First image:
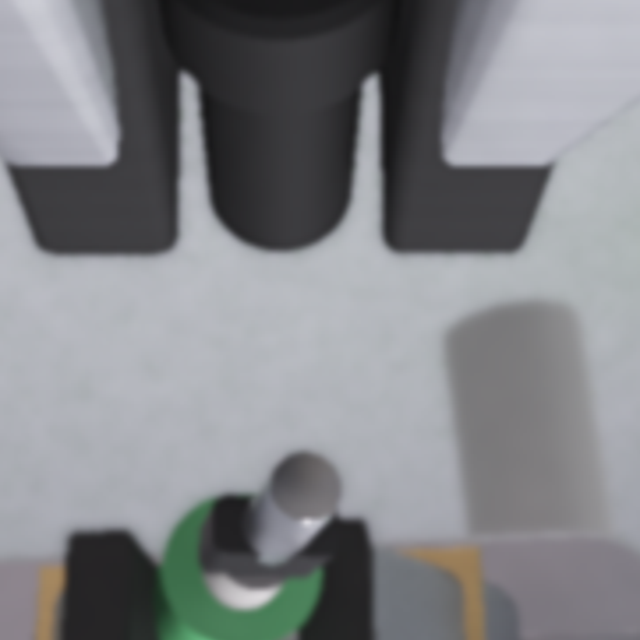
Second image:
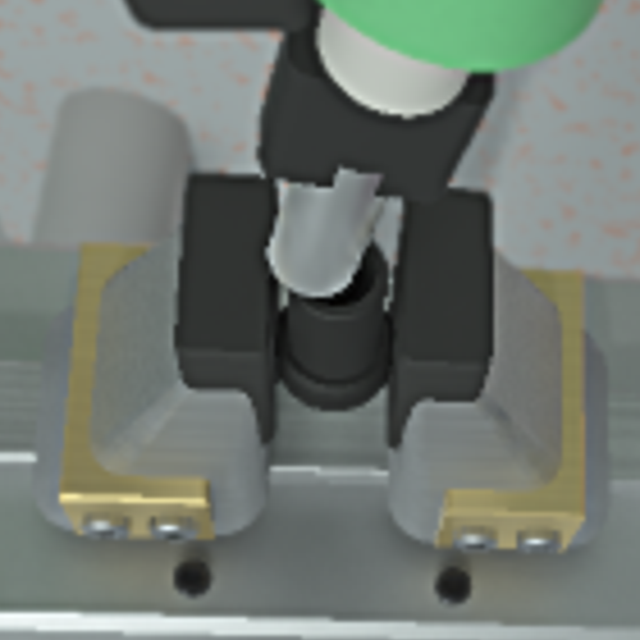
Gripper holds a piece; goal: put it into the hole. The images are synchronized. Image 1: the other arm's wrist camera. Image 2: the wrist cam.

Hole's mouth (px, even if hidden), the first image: (280, 189)
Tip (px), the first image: (306, 486)
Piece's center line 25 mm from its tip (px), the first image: (262, 543)
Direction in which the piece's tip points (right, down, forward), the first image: [0.18, -0.14, -0.97]
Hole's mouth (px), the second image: (338, 271)
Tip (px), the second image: (312, 258)
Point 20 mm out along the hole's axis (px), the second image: (343, 175)
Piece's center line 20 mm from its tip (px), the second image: (366, 119)
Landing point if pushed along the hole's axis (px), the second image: (310, 383)
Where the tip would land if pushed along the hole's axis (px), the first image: (314, 347)
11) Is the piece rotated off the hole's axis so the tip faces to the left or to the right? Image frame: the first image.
Right
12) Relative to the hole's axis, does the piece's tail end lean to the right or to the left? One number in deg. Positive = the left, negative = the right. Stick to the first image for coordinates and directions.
10
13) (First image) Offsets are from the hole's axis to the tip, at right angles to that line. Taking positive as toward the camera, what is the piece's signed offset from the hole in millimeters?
+12 mm
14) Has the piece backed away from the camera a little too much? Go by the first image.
No
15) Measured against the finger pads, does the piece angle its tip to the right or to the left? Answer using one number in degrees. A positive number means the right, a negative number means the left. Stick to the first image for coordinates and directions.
18
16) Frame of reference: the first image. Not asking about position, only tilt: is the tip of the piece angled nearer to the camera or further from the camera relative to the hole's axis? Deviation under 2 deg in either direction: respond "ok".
Nearer
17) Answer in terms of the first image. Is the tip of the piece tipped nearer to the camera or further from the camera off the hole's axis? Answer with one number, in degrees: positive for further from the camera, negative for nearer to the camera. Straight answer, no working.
-4
